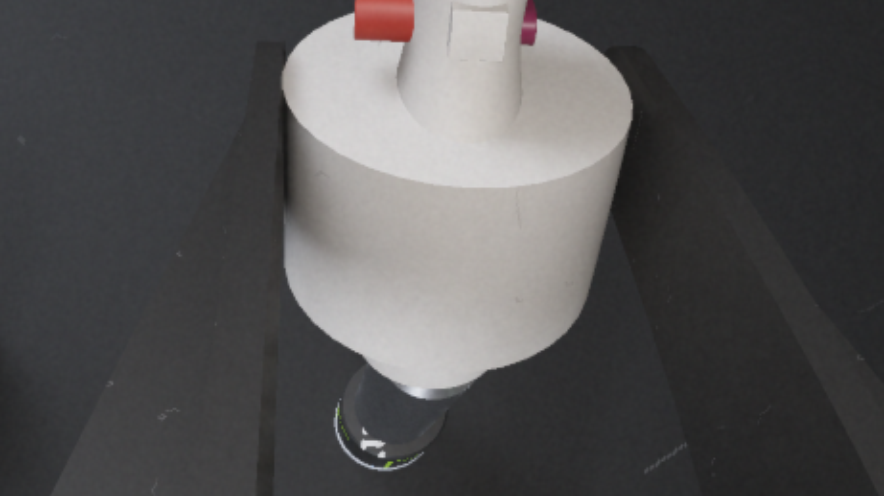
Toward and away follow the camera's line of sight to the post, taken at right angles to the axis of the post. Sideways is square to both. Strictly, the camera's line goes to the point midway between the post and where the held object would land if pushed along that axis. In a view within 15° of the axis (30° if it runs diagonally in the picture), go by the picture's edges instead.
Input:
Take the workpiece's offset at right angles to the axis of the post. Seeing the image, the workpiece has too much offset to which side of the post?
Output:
The left
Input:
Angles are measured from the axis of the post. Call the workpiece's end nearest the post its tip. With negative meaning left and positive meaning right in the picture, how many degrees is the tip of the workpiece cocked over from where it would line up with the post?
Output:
15°
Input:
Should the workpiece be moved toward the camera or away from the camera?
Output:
away from the camera
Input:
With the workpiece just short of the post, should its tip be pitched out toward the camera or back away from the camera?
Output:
Back away from the camera
